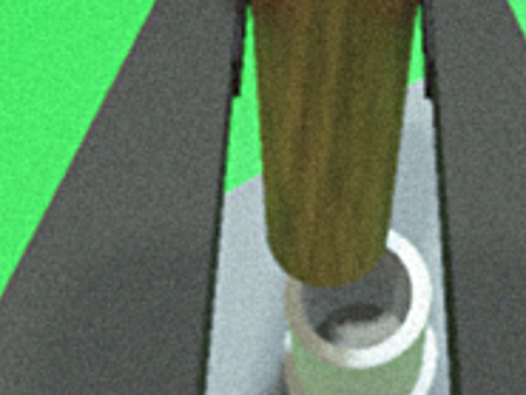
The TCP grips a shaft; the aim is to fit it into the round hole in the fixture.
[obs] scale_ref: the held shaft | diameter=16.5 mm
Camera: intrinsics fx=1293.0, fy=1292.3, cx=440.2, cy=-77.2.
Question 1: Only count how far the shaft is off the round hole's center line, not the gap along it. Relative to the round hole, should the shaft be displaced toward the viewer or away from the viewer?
Toward the viewer
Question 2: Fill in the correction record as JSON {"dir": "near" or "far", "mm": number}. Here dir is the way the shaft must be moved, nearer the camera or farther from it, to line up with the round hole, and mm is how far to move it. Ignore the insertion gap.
{"dir": "near", "mm": 1.8}
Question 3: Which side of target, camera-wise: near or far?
Far.
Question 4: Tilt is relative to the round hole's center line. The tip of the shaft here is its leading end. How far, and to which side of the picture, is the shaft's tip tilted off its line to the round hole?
3° to the left
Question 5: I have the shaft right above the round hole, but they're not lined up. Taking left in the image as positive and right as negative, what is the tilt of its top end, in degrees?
-3°
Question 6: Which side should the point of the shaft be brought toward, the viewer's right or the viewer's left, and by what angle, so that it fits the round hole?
The viewer's right, 3°
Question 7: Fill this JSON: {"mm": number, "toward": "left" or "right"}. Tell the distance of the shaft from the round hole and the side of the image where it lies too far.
{"mm": 3.5, "toward": "left"}
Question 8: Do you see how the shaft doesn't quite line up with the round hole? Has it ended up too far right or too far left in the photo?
It's ended up too far left.
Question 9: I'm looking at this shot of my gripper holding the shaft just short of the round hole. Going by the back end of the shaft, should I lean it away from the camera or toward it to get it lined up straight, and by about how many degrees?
Toward the camera, 2°
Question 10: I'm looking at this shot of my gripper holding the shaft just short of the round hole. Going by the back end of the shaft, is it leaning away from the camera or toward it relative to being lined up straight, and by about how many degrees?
Away from the camera, 2°
